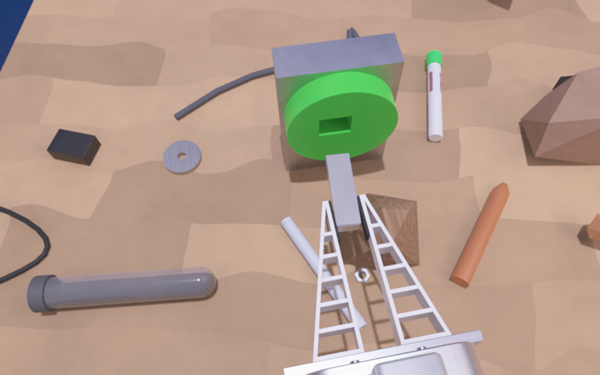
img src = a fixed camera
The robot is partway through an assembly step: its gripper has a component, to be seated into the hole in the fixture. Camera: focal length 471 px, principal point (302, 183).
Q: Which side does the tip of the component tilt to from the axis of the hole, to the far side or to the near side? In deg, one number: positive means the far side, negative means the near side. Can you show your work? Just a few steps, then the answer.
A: Tip at (336, 157)
30 mm back along its center line: (343, 198)
If it were straight, that would be at (345, 197)
The difference has a component of 1.1 px to the far side
At about 0.71 px/mm, that's 1.1 / 0.71 = 1.5 mm
Its back end leans asin(1.5 / 30) = 3° that way, so its tip points to the near side
Answer: -3
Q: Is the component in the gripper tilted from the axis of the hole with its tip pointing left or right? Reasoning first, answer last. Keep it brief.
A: Tip at (336, 157)
30 mm back along its center line: (343, 198)
If it were straight, that would be at (345, 197)
The difference has a component of 2.1 px left
At about 1.6 px/mm, that's 2.1 / 1.6 = 1.3 mm
Its back end leans asin(1.3 / 30) = 2° that way, so its tip points right
Answer: Right
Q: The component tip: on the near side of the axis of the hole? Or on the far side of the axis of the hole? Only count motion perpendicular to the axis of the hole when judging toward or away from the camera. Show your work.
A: Tip at (336, 157), hole at (335, 126)
Gap along the axis ≈ 25.9 mm
Pushed straight in, it lands at (330, 125)
Its miss has a component of 1.6 px to the near side
Scale that way ≈ 0.84 px/mm
Offset = 1.6 / 0.84 = 1.9 mm
Answer: Near side
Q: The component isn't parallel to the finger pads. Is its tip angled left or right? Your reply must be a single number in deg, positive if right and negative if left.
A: 4
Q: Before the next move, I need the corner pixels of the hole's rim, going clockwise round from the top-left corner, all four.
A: (319, 120), (352, 115), (350, 131), (319, 135)
